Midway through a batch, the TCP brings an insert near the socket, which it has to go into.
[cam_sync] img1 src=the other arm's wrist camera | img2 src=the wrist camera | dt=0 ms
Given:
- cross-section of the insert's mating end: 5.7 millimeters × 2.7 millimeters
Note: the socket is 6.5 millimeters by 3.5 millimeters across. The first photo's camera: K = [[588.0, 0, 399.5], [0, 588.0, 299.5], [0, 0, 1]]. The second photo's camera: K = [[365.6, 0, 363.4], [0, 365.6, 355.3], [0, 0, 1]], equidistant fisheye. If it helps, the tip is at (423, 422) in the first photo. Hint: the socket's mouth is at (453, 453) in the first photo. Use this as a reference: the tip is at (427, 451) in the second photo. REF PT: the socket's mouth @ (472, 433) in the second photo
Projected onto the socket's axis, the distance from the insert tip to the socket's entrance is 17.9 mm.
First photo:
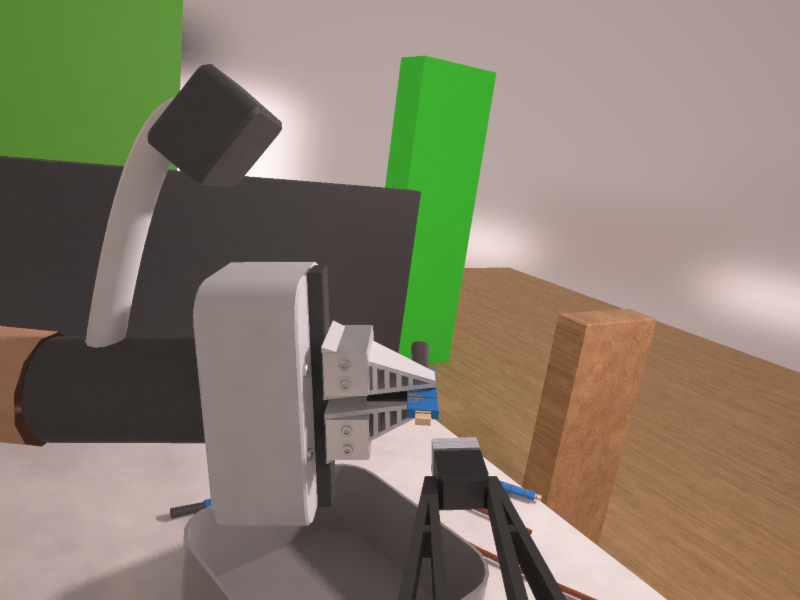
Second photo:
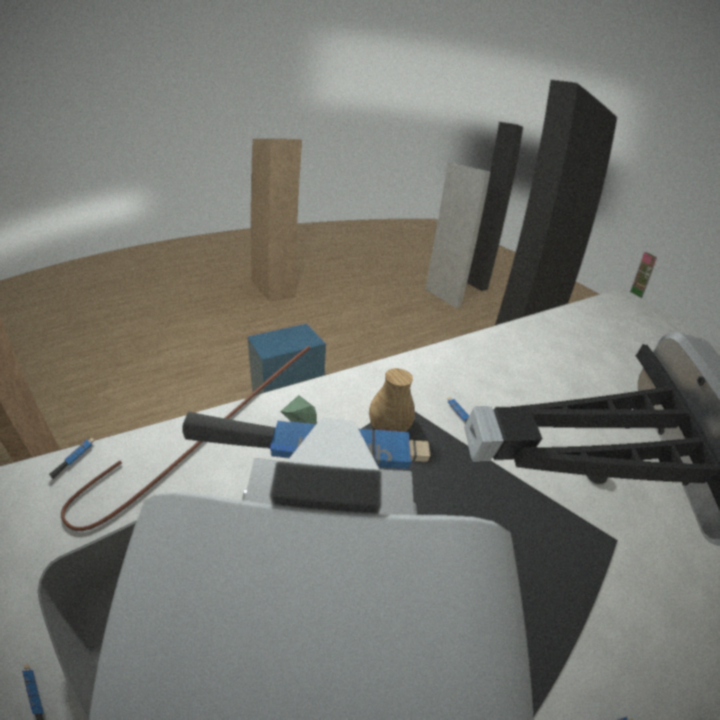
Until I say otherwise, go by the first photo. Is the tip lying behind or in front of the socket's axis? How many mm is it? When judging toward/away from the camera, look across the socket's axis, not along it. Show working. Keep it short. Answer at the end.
The first photo: tip at (423, 422), socket at (453, 453)
The second photo: tip at (427, 451), socket at (472, 433)
Let g be the gap along the axis, d the offset away from the first photo's camera, and s the offset to the right in the first photo
s ≈ -8.1 mm
In the first photo it looks 13.0 mm out along the axis: 0.51 g - 0.86 d - 0.03 s = 13.0
In the second photo it looks 13.7 mm out along the axis: 0.92 g + 0.34 d + 0.16 s = 13.7
Solving: g = 17.9 mm, d = -4.2 mm
Answer: In front, 4.2 mm
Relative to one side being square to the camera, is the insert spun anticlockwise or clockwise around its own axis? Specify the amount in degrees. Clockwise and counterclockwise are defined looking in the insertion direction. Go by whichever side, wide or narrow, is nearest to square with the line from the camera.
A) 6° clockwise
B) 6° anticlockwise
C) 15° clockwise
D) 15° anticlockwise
B
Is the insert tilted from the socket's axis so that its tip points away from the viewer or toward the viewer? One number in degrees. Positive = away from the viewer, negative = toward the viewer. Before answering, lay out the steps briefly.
Tip at (423, 422)
50 mm back along its center line: (420, 368)
If it were straight, that would be at (414, 370)
The difference has a component of 0.2 px toward the viewer
At about 2.12 px/mm, that's 0.2 / 2.12 = 0.1 mm
Its tail end leans asin(0.1 / 50) = 0° that way
Answer: 0
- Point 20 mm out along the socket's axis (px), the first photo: (446, 425)
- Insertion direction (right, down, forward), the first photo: [0.04, 0.26, -0.97]
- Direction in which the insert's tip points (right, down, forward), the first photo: [-0.02, 0.27, -0.96]
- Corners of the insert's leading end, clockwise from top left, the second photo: (428, 441), (429, 456), (427, 461), (426, 447)
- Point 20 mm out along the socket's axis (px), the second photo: (416, 433)
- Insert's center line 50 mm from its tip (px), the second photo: (264, 436)
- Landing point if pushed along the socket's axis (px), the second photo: (481, 450)
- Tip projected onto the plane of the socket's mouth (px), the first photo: (427, 446)
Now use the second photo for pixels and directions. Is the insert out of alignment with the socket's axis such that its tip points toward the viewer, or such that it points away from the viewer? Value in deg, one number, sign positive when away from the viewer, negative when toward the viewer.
-1
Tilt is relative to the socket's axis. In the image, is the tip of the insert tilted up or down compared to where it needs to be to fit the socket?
down
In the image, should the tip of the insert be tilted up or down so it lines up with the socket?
up
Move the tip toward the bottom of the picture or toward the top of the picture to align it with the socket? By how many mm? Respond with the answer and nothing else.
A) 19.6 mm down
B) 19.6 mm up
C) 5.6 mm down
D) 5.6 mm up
D
